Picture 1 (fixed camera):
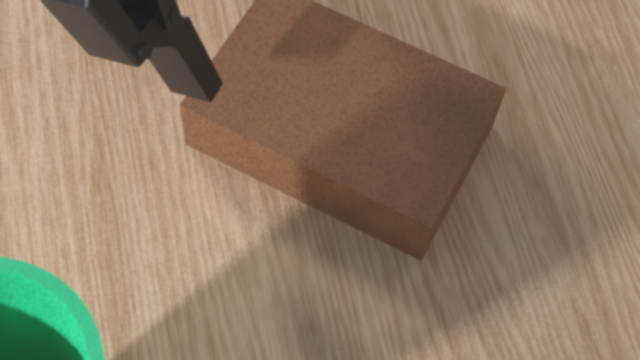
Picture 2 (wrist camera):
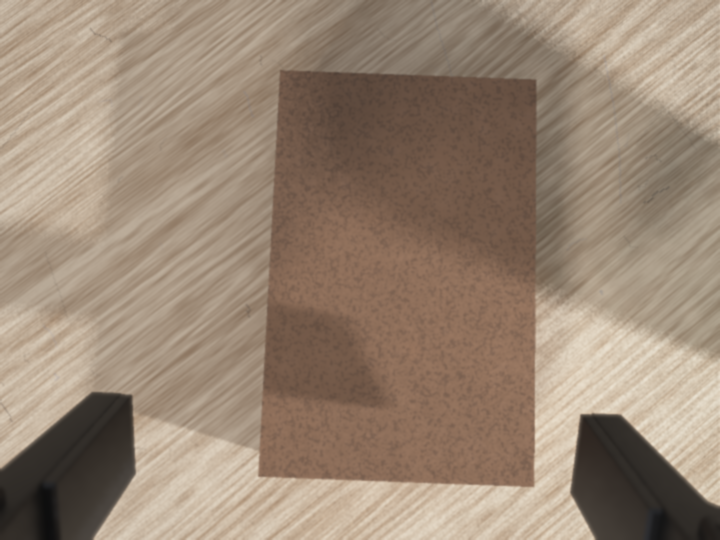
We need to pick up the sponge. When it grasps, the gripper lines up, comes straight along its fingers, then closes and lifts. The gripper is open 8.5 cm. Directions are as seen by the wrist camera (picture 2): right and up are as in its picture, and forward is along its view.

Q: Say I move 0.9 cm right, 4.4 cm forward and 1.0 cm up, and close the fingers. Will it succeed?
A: Yes
